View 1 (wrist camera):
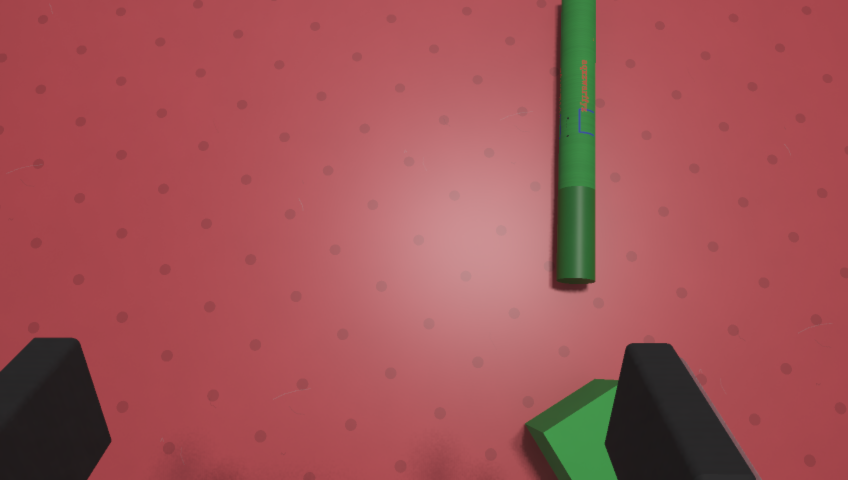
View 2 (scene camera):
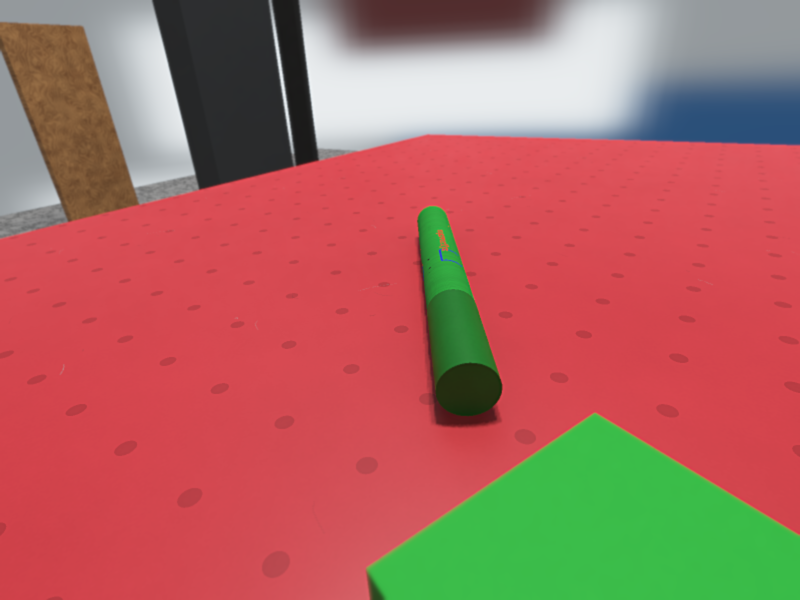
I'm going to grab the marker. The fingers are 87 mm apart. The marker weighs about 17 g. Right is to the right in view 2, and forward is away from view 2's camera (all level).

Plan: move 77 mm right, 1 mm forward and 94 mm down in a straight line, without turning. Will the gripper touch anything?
No
